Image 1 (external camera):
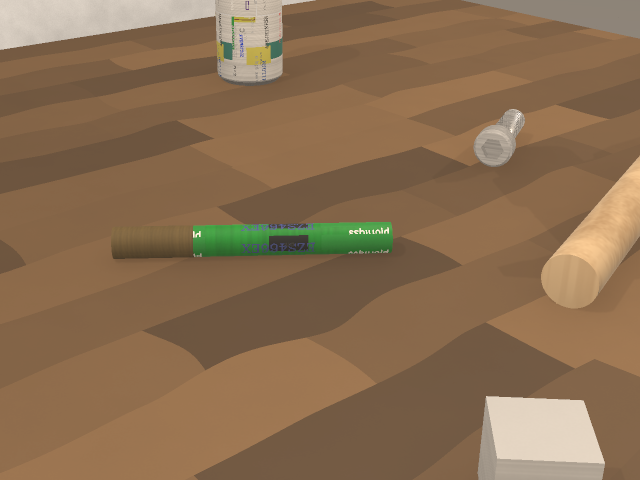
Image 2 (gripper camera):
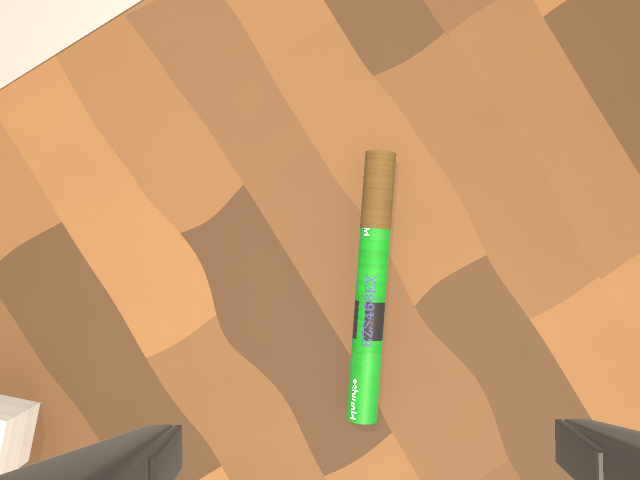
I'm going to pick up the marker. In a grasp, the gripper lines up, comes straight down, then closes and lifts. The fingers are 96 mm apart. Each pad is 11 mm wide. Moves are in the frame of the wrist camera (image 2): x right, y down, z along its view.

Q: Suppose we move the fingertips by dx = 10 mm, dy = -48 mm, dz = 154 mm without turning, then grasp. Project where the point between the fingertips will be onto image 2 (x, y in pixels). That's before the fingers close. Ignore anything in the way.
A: (362, 248)

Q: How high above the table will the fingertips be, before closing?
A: 3 mm

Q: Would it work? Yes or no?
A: Yes

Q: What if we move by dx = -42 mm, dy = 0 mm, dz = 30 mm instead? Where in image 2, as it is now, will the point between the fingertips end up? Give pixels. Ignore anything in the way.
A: (225, 408)

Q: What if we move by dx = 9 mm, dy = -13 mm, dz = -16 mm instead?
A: (411, 411)

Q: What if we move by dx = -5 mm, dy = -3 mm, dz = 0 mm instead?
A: (350, 430)
